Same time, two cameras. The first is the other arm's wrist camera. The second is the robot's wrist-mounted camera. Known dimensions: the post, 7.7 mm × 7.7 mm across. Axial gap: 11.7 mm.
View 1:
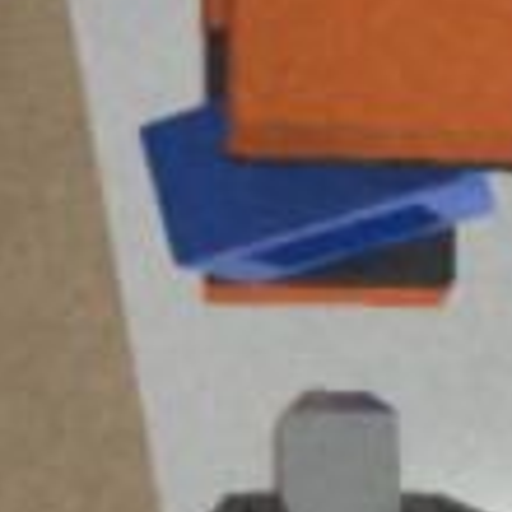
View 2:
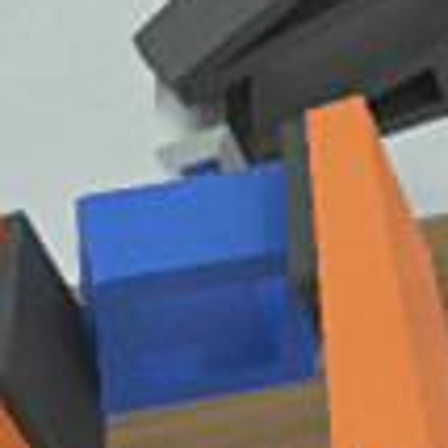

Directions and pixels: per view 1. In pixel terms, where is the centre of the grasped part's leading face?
(346, 237)

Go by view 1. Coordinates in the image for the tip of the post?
(332, 396)

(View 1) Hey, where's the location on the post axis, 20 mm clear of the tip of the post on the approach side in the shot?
(323, 121)

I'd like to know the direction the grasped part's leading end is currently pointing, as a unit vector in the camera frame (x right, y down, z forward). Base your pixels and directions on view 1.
[0.25, 0.97, -0.03]

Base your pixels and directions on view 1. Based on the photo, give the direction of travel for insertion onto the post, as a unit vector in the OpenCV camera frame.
[0.00, 0.99, -0.17]

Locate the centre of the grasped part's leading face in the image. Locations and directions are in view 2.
(186, 248)

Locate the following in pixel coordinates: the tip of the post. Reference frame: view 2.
(204, 177)

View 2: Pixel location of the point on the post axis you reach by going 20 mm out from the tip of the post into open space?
(206, 316)

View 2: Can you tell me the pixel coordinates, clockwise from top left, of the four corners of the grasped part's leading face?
(73, 194), (298, 157), (288, 296), (82, 332)

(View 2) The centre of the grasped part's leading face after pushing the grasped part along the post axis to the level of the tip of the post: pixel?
(186, 169)

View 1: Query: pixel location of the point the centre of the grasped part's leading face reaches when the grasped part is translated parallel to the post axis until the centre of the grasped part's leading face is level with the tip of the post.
(351, 400)

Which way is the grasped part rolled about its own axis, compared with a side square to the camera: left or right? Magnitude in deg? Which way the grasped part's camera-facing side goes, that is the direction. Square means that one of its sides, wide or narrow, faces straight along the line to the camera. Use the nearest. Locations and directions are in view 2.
10.0 degrees right

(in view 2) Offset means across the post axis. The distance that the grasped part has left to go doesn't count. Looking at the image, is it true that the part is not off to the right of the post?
Yes

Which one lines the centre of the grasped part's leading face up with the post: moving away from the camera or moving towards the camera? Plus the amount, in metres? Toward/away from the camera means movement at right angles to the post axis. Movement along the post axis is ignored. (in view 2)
0.001 m away

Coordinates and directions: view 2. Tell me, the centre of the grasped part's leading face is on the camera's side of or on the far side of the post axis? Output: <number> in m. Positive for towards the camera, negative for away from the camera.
0.001

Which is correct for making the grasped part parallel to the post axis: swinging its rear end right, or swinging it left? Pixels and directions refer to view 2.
left

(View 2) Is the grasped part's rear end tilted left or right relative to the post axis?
right

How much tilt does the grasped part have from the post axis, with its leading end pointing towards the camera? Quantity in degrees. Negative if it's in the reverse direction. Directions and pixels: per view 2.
10.9

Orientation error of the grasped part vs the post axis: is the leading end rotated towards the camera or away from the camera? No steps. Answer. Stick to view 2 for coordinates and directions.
towards

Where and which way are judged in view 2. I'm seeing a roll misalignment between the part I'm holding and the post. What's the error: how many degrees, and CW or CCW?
21.3° CW

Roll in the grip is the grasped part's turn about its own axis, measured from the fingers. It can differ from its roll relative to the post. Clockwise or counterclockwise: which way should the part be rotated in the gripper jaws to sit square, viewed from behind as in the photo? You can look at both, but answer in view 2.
Counterclockwise

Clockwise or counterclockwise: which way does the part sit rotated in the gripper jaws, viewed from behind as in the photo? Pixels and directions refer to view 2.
Clockwise

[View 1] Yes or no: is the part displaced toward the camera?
No

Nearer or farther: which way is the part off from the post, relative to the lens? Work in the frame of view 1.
Farther

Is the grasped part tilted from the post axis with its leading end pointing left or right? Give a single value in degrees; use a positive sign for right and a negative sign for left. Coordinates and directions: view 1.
13.3

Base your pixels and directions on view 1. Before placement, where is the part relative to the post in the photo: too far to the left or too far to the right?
It's too far to the right.

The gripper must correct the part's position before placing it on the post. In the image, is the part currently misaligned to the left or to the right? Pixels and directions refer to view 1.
To the right
